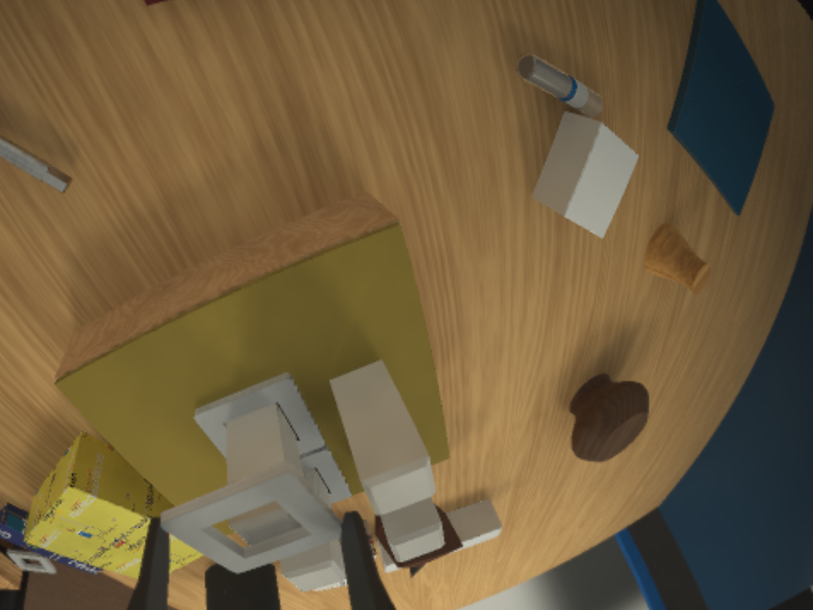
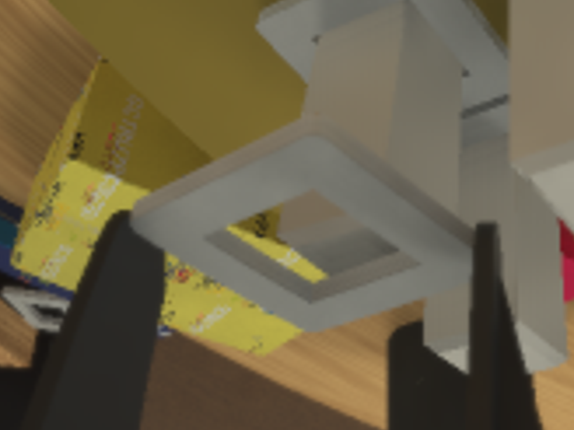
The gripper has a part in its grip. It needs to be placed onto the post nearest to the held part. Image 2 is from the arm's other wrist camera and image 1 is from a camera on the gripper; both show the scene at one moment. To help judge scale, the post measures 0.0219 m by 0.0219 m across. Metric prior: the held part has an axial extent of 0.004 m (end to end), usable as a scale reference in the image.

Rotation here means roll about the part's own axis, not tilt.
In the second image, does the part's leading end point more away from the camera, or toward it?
Away

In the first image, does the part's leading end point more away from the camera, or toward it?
Away

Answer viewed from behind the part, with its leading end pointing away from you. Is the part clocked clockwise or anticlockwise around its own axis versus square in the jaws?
Anticlockwise
